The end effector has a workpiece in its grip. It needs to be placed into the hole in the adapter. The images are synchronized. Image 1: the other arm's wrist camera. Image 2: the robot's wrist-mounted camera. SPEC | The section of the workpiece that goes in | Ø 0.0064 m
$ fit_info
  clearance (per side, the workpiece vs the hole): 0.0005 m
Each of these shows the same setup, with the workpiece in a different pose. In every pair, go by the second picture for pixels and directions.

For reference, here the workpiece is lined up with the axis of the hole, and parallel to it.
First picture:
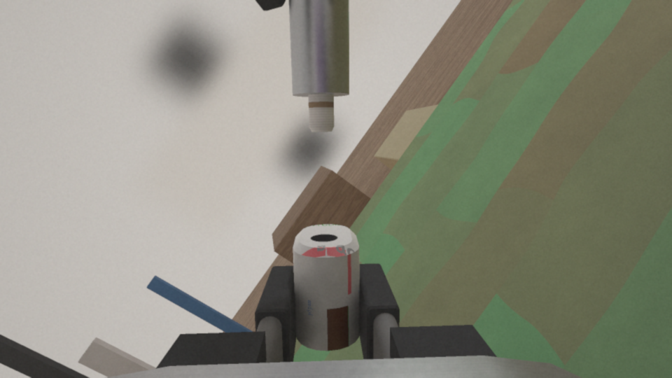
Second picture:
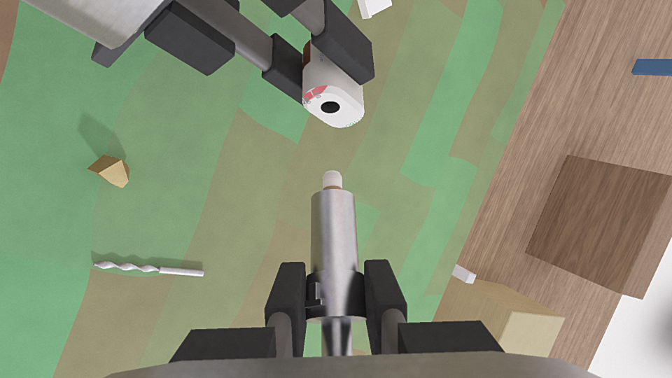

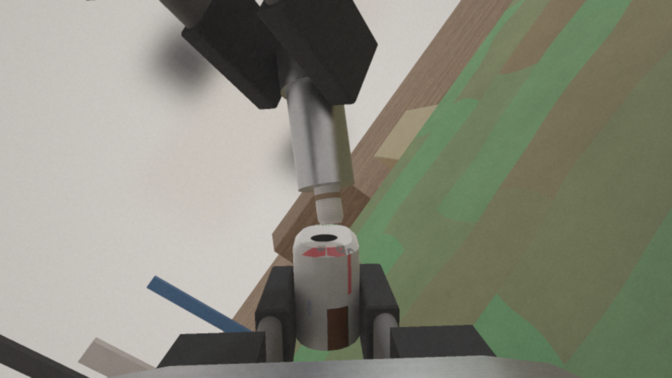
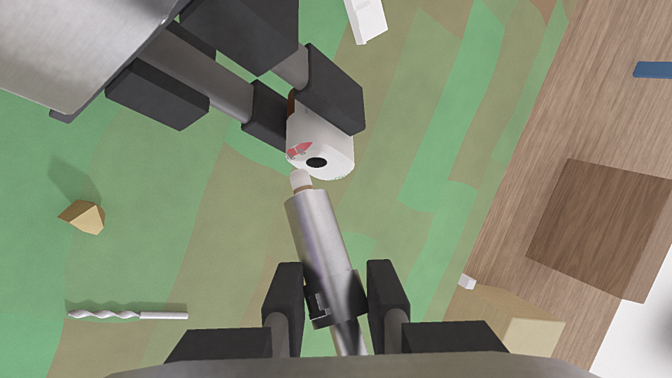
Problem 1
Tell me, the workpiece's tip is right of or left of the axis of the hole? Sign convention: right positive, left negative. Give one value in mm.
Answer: -6.1
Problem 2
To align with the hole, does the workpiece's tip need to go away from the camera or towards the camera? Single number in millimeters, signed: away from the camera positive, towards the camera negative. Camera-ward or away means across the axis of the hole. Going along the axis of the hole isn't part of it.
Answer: 3.7
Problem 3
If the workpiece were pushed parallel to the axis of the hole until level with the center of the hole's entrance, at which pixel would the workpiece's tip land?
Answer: (298, 156)

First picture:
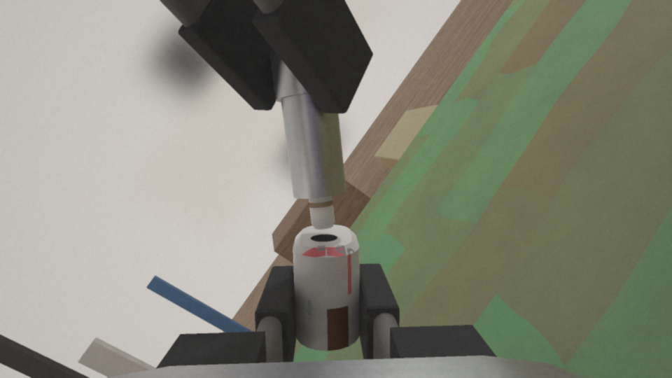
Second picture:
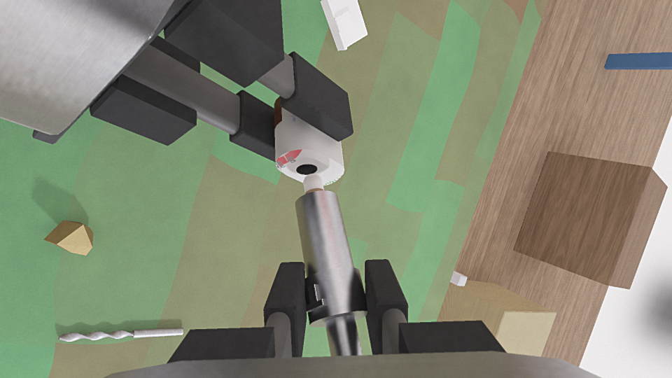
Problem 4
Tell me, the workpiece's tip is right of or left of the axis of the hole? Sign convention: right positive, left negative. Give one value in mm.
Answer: 1.5
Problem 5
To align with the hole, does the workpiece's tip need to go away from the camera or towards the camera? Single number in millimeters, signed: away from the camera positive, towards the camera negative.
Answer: -1.7
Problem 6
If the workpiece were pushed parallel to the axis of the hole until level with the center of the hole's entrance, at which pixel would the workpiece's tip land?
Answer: (311, 171)

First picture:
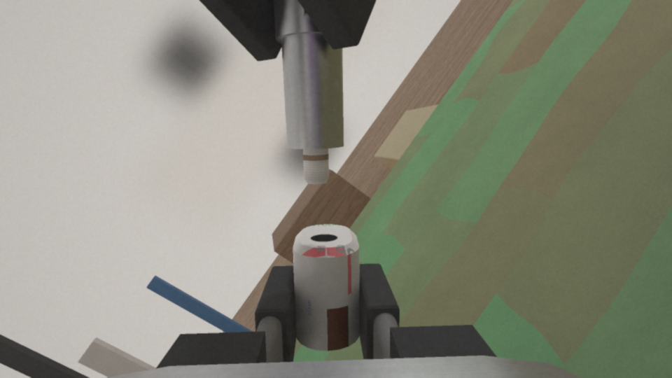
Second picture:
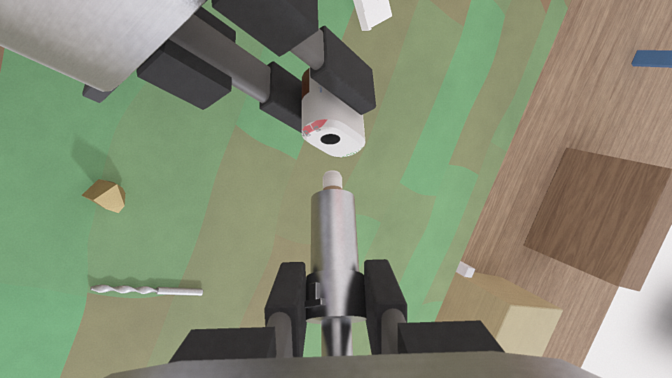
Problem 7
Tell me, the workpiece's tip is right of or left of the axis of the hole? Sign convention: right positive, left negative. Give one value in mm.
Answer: 0.2
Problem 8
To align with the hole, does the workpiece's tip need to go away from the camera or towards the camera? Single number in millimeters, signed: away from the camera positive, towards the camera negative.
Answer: 2.3
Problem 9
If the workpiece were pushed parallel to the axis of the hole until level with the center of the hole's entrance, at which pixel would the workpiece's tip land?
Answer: (330, 135)

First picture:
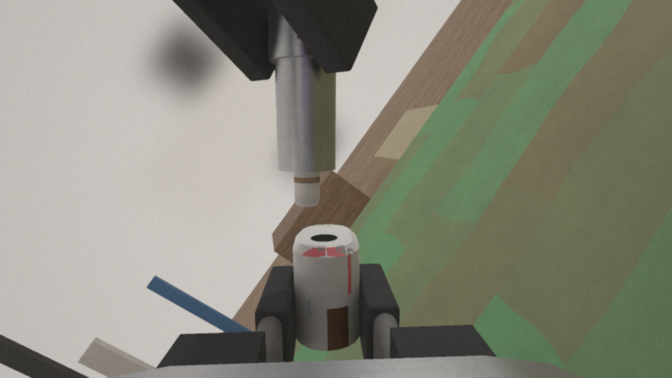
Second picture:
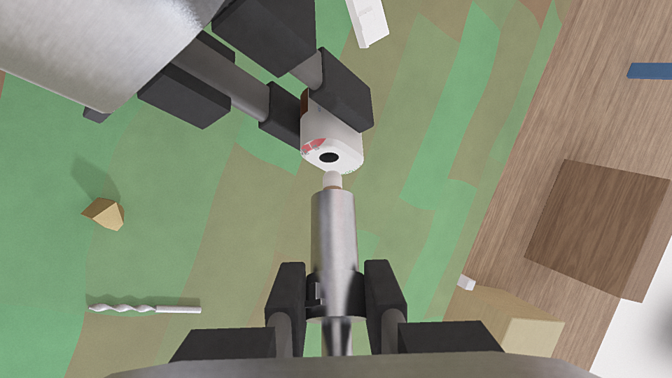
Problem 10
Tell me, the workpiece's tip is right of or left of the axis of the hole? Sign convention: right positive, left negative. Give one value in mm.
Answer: 0.9
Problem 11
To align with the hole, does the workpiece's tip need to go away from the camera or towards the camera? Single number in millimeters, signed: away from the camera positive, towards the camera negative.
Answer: 5.5
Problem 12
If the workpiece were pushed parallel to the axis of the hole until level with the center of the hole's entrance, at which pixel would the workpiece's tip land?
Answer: (331, 149)

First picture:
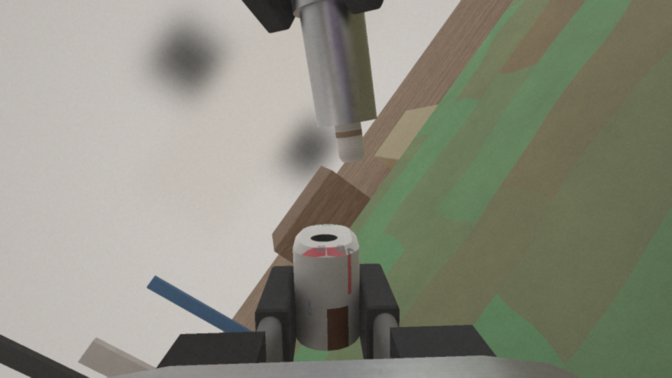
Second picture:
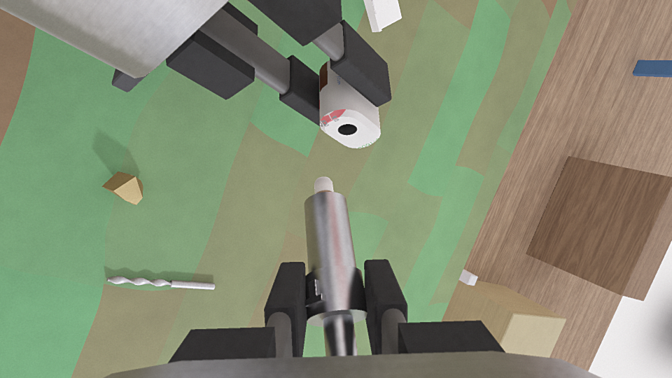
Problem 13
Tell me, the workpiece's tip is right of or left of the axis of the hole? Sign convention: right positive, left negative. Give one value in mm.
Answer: -9.5
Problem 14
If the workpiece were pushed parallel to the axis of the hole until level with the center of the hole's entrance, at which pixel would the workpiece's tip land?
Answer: (322, 130)
